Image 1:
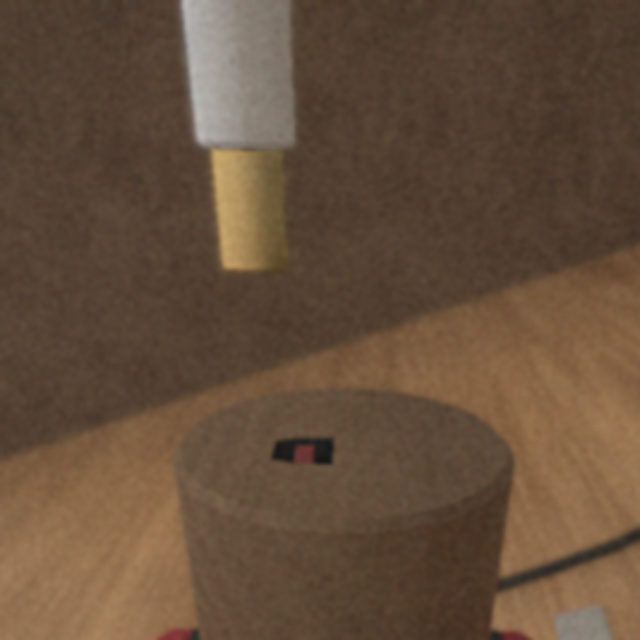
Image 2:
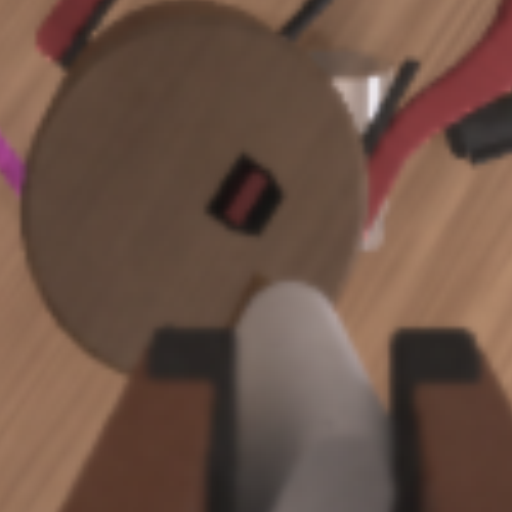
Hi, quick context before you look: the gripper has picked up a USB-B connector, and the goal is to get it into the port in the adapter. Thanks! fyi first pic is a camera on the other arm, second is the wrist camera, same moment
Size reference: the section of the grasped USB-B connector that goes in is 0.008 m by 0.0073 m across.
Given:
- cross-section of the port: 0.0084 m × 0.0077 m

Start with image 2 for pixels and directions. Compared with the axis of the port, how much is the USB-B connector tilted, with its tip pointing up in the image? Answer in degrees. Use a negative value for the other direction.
0.0
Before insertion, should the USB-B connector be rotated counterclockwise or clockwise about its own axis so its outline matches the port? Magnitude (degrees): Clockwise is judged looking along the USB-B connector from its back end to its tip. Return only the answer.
Clockwise, 5.2°
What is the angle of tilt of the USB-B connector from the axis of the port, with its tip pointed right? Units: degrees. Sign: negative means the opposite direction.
0.0
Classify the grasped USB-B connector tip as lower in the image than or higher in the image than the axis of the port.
Lower
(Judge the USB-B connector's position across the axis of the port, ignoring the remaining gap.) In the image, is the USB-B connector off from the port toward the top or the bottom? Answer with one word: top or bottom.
bottom
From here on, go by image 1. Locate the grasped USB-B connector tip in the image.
(256, 265)
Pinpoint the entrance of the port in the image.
(303, 450)
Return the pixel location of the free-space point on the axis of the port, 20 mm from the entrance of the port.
(296, 280)
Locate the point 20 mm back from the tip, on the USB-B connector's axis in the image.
(241, 53)
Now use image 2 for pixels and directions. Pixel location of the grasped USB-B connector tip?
(265, 322)
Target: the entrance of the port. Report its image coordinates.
(247, 198)
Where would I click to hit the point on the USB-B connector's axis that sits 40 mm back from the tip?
(313, 471)
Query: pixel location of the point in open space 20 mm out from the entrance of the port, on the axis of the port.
(262, 235)
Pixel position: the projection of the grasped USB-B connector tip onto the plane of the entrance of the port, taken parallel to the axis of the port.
(249, 274)
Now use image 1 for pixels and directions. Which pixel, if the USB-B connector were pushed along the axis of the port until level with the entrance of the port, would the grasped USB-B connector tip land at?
(268, 428)
